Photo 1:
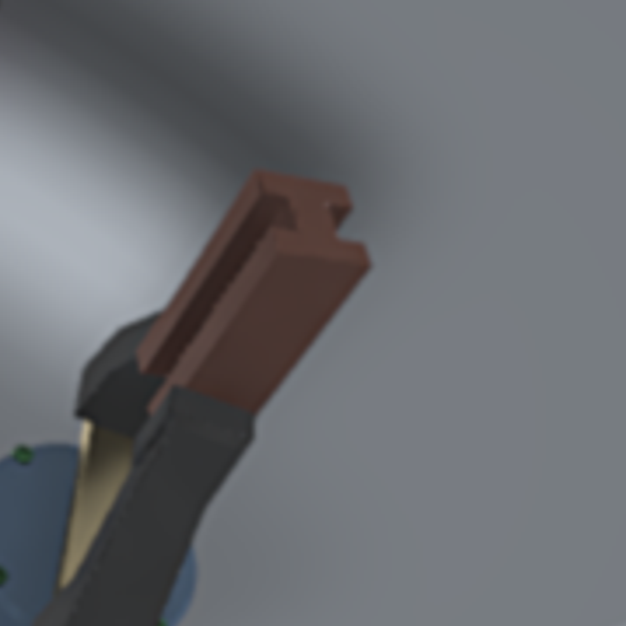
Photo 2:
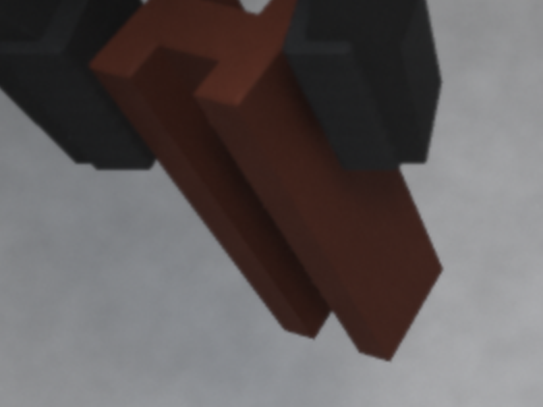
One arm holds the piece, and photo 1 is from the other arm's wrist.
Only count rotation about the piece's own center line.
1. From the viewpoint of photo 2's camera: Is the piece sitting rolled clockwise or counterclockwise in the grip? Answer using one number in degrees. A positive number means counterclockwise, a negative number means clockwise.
-18

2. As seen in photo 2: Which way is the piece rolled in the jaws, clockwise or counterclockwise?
clockwise

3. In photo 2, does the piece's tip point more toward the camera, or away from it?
away

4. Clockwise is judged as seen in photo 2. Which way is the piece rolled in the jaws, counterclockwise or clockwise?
clockwise
